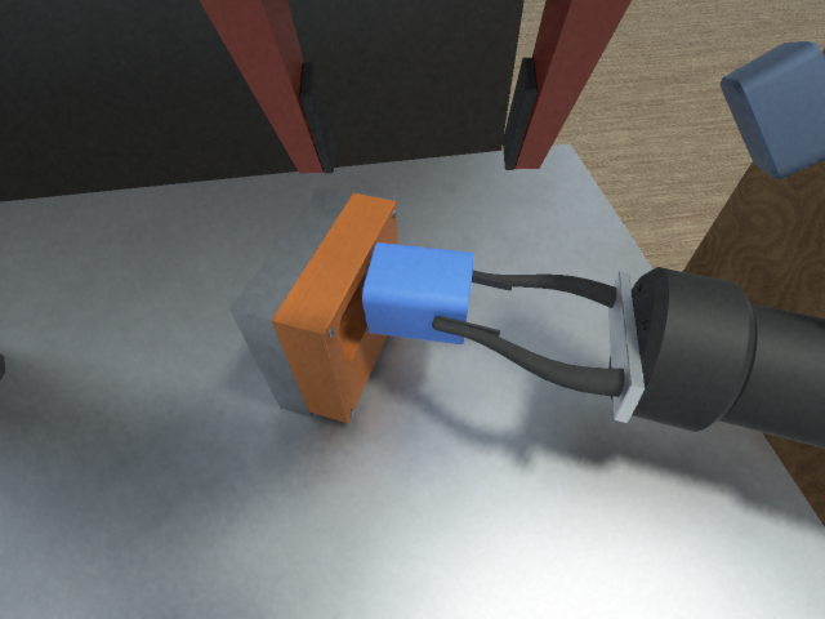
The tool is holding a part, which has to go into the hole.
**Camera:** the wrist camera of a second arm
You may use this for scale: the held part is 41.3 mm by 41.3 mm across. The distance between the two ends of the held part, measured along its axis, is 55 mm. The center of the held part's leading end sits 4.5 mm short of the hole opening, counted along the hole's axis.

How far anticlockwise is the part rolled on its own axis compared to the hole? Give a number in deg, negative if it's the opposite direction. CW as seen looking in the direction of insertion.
4

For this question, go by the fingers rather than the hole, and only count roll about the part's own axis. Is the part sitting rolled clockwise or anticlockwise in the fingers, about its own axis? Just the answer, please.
Anticlockwise

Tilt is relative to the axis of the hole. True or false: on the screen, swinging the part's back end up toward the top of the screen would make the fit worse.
True

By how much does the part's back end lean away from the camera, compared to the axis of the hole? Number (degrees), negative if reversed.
5

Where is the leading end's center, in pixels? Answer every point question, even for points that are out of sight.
[372, 288]

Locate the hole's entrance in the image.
[357, 318]

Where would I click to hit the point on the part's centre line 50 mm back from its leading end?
[459, 298]

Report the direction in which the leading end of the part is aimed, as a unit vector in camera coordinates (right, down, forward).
[-0.99, -0.12, 0.11]

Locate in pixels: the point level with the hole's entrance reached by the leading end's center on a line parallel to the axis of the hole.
[365, 286]

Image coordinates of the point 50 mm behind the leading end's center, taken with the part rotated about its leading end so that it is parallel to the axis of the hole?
[457, 308]
